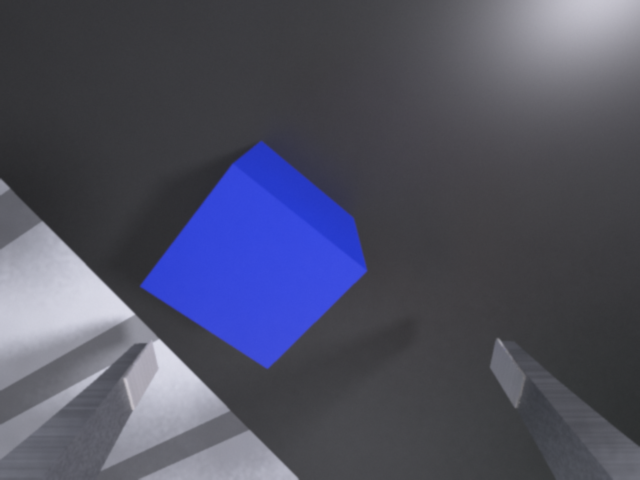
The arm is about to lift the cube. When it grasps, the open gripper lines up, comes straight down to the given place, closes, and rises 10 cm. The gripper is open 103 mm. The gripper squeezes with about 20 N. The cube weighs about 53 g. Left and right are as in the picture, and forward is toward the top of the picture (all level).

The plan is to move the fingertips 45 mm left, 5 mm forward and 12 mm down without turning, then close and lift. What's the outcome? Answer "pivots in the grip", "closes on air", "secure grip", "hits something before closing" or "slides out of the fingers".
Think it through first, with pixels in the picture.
Open fingertips: [32, 317] and [343, 315]
Their height above the table: 15 mm
Way in: clear.
The fingers overlap it by 24 mm from their tips.
They meet a corner or a slope.
That's too steep for friction to hold.
Answer: slides out of the fingers

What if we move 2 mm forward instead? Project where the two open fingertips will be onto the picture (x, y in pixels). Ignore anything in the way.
[154, 350] and [493, 348]

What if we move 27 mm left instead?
[67, 354] and [403, 352]

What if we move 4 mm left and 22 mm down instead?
[169, 313] and [453, 312]

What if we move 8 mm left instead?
[128, 354] and [465, 352]

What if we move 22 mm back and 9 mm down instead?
[177, 386] and [469, 385]
